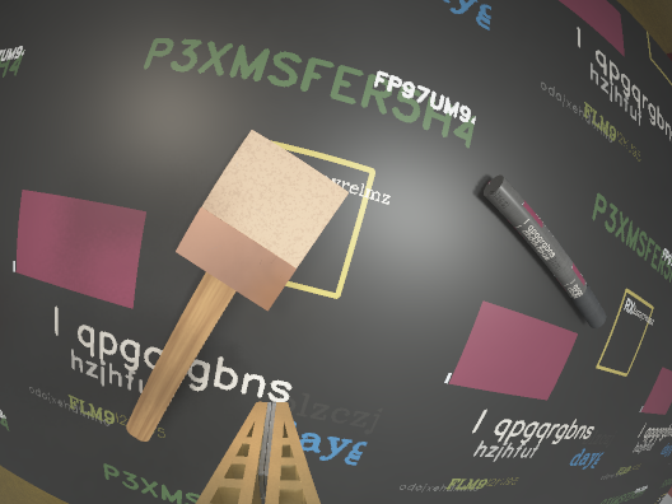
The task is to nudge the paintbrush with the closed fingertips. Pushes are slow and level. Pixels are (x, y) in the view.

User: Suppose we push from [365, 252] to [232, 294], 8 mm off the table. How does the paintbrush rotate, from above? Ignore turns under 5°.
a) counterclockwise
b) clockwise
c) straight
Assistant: c
